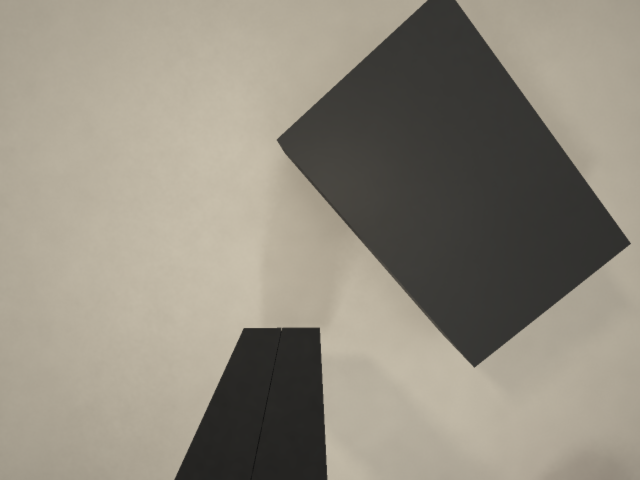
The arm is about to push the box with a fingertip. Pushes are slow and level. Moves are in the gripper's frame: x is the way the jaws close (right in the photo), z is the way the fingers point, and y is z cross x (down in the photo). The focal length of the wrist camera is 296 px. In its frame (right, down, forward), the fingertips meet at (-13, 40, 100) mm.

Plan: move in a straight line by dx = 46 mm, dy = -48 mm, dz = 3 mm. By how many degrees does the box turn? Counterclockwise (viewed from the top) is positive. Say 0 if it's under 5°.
0

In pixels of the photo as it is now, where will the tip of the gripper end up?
(423, 215)

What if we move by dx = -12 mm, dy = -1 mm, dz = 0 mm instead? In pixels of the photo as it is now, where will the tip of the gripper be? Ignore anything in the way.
(245, 354)
